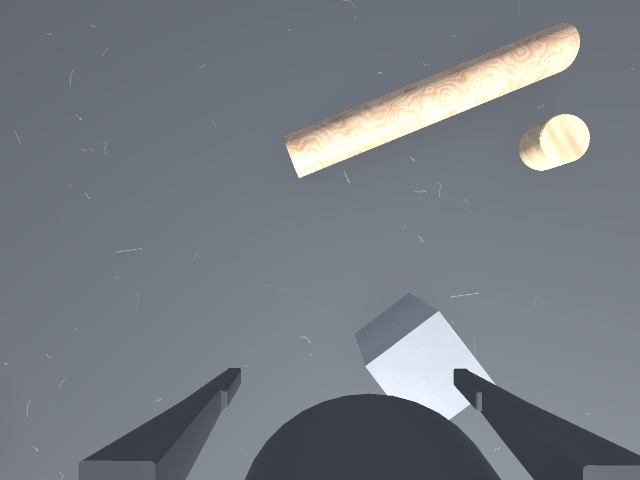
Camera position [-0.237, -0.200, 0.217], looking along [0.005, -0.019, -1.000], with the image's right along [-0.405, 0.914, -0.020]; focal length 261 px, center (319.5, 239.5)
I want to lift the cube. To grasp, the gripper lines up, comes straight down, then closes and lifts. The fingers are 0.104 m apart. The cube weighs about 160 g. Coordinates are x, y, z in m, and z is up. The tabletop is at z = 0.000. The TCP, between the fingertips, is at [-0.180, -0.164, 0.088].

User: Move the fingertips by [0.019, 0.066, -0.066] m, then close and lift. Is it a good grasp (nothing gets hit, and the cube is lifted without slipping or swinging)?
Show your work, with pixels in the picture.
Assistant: Open fingertips: [340, 390] and [481, 390]
Their height above the table: 0.022 m
Way in: clear.
The fingers overlap it by 0.034 m from their tips.
They meet a corner or a slope.
That's too steep for friction to hold.
Answer: No

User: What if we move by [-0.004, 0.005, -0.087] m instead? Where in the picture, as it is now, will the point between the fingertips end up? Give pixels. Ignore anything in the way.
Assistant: [344, 319]

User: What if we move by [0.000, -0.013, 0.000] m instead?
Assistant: [321, 365]
